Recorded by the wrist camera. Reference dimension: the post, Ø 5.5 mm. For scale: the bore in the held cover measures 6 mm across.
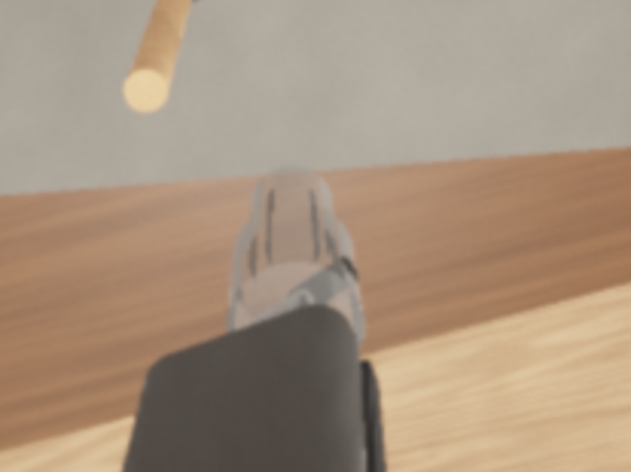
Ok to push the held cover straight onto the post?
Not yet. Shift the held cover 19 mm to the left and 9 mm toward the viewer. Then slide it straight on.
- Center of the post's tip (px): (145, 90)
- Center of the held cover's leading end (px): (291, 202)
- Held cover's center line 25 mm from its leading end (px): (294, 301)
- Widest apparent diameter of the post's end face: 43 px
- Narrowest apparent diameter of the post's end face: 41 px
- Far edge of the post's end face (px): (143, 111)
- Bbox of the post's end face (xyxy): [124, 69, 167, 111]
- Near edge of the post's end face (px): (147, 70)
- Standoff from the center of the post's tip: 10 mm
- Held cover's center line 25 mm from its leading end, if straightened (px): (297, 305)
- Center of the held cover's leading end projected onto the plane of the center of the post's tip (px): (289, 170)
